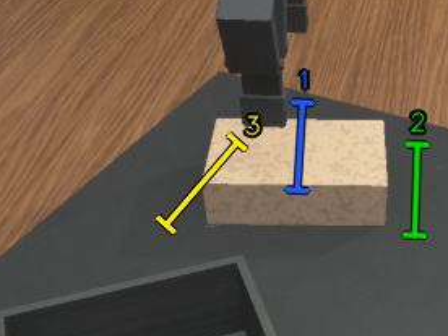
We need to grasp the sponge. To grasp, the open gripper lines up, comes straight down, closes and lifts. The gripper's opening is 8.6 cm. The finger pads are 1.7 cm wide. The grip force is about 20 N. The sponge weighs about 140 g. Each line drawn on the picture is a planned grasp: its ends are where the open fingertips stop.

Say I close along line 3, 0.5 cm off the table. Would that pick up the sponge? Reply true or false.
false
